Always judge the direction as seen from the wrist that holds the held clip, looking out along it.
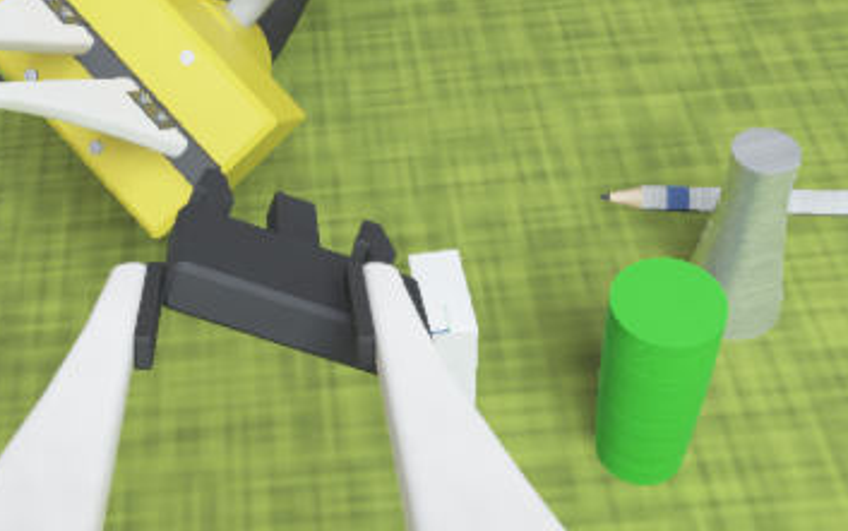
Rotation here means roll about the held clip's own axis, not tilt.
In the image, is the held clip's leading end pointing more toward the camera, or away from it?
Away

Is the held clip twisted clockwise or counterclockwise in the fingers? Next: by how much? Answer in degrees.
Clockwise, 20 degrees

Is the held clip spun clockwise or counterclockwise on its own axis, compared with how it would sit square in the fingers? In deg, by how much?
Clockwise, 20 degrees
